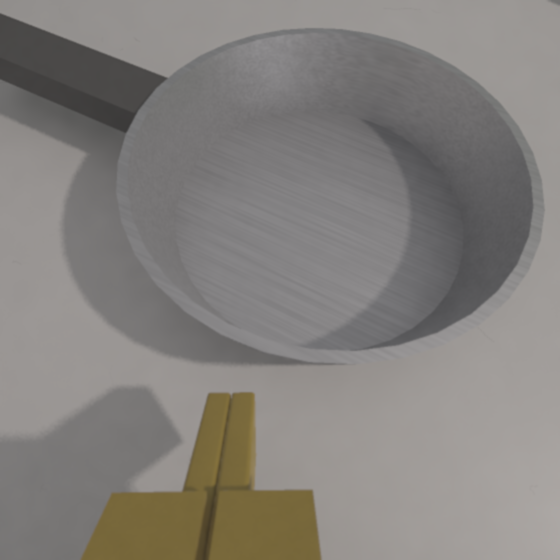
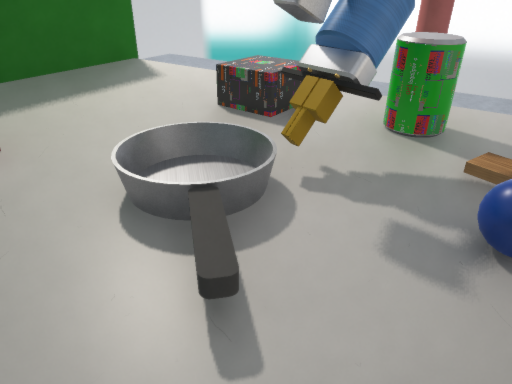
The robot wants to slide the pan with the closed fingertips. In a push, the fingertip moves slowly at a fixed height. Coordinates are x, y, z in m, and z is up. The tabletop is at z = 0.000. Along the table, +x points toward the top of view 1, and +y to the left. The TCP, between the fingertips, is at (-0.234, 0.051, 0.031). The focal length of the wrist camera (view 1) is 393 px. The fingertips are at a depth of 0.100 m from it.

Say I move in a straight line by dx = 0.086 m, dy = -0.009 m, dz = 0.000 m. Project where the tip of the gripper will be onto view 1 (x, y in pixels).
(271, 163)

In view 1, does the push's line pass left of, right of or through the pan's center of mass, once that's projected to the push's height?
Left of it

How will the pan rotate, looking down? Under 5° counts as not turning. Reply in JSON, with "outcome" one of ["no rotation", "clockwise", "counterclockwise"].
{"outcome": "clockwise"}

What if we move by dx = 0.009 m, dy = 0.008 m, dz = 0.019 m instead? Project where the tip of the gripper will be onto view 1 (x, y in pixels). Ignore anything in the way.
(192, 371)

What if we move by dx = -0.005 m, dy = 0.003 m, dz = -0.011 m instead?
(222, 449)
